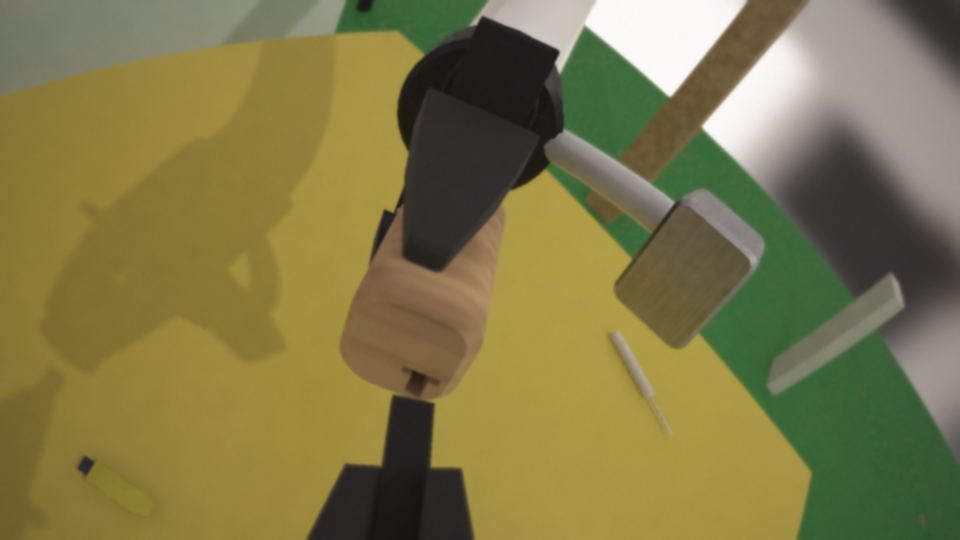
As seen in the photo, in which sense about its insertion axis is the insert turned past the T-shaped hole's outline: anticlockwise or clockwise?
anticlockwise

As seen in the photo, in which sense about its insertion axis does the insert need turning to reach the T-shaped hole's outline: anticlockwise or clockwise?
clockwise

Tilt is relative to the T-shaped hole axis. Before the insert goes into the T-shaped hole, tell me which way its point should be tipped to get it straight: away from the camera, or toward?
Toward

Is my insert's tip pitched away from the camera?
Yes.

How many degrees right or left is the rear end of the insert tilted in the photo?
8° right.

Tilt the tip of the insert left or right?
Right

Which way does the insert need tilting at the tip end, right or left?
Right

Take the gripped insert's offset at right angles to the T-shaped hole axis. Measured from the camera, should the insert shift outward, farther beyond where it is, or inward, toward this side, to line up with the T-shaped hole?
Outward

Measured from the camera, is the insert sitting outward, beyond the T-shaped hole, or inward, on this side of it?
Inward

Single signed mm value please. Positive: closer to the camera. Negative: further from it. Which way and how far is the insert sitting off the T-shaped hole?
3.4
